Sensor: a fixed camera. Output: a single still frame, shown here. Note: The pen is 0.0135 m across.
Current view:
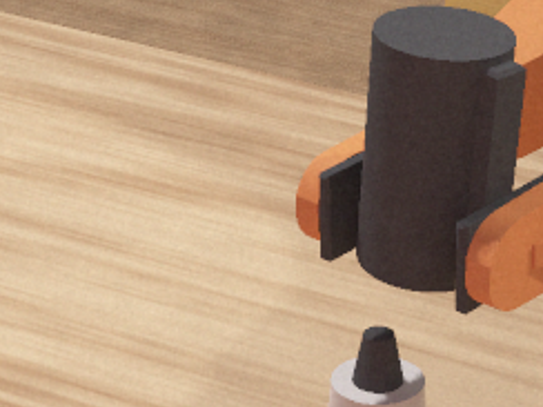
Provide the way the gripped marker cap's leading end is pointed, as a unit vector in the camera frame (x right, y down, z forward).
[-0.09, 0.87, 0.49]

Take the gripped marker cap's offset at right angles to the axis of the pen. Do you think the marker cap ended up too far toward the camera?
Yes

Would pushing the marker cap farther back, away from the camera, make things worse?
No

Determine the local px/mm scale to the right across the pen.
7.9

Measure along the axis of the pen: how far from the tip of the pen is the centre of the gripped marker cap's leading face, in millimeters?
13 mm

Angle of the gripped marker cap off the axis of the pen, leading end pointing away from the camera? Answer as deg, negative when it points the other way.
1

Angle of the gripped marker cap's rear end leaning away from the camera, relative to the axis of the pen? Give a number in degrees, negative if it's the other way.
-1

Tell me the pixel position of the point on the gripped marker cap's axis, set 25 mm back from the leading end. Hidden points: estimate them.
(441, 71)

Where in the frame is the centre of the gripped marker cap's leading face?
(423, 260)

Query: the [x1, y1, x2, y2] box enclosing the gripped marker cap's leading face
[356, 228, 490, 293]

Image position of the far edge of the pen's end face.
(379, 325)

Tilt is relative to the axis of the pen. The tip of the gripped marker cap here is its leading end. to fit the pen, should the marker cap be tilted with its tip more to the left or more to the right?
right

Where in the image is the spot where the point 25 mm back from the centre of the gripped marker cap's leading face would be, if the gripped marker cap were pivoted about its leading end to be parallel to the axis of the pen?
(430, 69)

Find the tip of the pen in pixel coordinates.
(379, 333)

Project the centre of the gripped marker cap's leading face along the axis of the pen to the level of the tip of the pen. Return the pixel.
(420, 351)

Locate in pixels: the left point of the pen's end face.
(363, 333)

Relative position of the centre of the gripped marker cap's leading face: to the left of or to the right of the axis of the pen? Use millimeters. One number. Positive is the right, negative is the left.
5

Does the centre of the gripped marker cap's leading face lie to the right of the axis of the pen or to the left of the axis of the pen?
right

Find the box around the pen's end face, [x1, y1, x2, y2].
[363, 325, 394, 341]

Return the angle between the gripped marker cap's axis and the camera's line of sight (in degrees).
62°

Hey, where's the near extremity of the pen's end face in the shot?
(378, 341)
